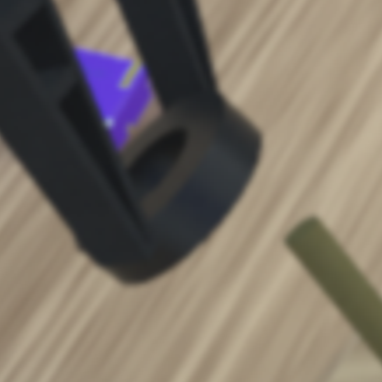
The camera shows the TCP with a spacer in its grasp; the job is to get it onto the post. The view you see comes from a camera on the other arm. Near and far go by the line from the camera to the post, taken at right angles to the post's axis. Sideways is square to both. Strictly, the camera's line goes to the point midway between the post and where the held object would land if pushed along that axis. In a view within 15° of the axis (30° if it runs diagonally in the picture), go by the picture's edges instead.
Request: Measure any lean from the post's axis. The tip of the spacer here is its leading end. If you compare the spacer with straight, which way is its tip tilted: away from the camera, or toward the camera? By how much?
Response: Away from the camera, 6.3 degrees

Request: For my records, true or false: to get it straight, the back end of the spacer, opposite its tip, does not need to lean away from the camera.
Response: False

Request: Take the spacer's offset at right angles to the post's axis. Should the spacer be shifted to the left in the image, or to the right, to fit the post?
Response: It should be shifted to the right.

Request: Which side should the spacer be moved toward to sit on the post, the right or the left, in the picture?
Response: right

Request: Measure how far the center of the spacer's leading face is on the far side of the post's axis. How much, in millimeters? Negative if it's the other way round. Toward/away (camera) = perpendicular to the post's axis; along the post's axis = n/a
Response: 4.7

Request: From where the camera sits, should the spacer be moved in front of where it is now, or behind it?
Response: in front

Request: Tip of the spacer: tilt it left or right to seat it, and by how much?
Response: Left by 8.5°

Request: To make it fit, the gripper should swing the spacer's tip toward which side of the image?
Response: Left
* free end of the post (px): [301, 229]
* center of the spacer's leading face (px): [188, 203]
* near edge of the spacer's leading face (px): [212, 235]
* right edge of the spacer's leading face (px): [259, 128]
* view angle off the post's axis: 71.3°
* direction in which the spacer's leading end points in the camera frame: [0.63, 0.61, 0.48]
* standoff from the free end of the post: 12.8 mm
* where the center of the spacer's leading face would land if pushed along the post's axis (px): [240, 266]
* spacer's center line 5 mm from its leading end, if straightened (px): [166, 178]
